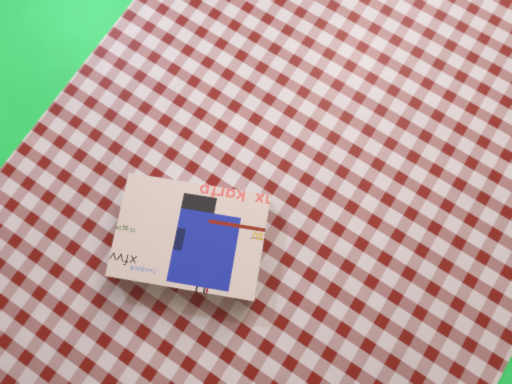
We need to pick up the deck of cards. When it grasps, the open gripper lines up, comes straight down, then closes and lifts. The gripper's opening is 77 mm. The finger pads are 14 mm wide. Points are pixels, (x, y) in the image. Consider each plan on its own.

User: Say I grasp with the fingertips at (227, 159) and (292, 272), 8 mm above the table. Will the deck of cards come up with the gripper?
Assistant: No

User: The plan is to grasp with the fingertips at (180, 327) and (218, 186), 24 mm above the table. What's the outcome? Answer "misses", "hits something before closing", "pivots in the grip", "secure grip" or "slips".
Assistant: misses

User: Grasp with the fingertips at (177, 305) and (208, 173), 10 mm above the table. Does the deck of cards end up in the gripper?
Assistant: Yes

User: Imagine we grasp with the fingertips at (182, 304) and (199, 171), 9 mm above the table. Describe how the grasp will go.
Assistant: It's held firmly, and lifts cleanly.

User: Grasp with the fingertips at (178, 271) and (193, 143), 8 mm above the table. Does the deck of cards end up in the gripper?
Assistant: No

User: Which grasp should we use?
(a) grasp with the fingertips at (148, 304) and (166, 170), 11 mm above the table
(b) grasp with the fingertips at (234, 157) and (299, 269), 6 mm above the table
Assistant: (a)

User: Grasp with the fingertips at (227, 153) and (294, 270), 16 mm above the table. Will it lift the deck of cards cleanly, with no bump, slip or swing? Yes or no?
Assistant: No

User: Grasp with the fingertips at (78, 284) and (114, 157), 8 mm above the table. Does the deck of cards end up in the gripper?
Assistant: No

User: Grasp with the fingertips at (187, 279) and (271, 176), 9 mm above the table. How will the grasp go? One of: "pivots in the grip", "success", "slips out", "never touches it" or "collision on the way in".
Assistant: collision on the way in

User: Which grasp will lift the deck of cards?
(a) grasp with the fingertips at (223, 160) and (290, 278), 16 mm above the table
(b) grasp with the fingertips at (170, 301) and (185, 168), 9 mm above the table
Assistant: (b)
